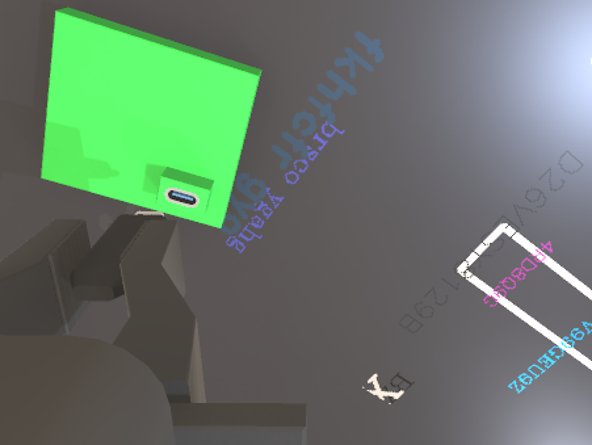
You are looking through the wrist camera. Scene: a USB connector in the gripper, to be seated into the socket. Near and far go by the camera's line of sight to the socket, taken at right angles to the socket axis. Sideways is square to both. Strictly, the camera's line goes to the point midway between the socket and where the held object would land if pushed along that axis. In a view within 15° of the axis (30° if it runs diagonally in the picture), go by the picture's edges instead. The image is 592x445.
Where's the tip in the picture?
(149, 214)
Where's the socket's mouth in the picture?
(182, 197)
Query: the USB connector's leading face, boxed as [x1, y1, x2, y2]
[135, 210, 164, 218]
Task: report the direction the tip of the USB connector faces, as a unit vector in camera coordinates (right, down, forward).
[0.00, -0.46, 0.89]
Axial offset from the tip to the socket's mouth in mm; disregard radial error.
17.4 mm
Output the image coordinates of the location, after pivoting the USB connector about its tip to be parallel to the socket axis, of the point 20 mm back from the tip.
(130, 245)
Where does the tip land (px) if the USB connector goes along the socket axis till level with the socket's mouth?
(164, 192)
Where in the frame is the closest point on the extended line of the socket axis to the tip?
(169, 219)
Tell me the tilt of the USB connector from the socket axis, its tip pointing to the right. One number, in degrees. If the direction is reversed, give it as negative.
1
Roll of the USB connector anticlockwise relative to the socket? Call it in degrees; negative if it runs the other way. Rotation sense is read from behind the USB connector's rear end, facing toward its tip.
17
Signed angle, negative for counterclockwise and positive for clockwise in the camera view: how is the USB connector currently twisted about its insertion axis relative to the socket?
-17°
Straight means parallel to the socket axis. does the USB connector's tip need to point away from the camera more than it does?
no
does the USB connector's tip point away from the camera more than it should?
yes
